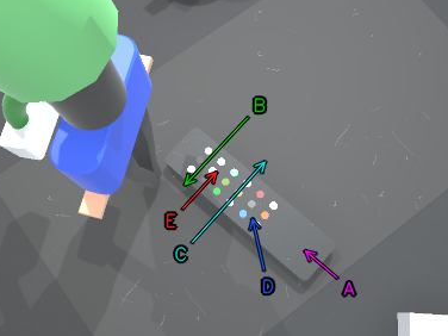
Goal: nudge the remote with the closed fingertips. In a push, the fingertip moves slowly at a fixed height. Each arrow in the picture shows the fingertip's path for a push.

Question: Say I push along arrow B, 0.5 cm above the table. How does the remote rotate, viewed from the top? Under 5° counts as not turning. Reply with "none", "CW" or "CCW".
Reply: CCW
